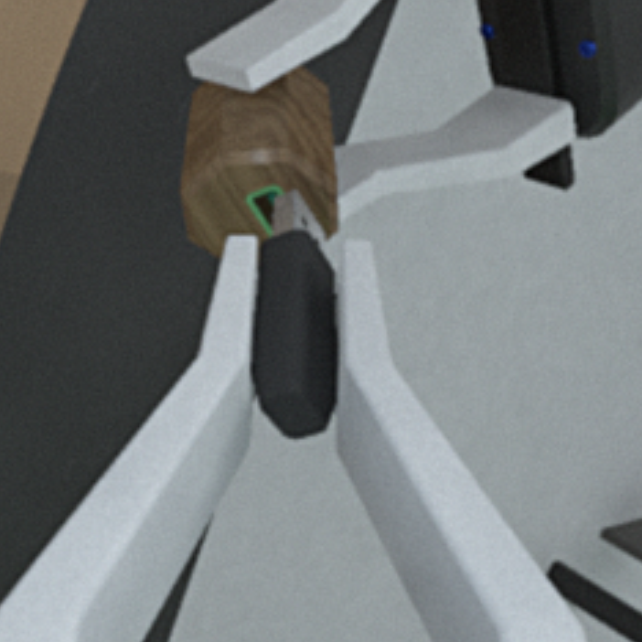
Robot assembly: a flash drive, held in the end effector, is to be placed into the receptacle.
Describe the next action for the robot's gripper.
Tilt the flash drive's rear end 3.2° to the right, pivoting on its tip. Move the flash drive 4.2 mm to the left and 2.6 mm further from the camera. Then push it straight in.
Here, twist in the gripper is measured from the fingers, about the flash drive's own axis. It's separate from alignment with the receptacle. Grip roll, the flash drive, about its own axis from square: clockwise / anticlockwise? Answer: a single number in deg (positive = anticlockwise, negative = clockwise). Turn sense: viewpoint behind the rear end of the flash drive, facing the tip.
28.4
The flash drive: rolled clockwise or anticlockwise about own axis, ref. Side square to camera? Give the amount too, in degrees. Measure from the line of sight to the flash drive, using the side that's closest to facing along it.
28.4° anticlockwise
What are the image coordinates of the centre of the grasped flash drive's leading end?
[300, 215]
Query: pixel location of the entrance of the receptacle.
[277, 216]
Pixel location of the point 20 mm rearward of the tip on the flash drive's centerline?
[297, 292]
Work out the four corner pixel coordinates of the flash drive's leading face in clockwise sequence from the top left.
[274, 196], [296, 188], [325, 234], [304, 242]
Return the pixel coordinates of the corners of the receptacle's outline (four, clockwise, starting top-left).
[250, 198], [274, 189], [304, 233], [280, 242]
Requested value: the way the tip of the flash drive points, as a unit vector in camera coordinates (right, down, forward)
[-0.03, -0.61, 0.79]
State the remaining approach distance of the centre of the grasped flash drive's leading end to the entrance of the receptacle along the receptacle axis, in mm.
3.0 mm
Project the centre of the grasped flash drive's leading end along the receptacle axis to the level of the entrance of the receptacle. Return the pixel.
[299, 205]
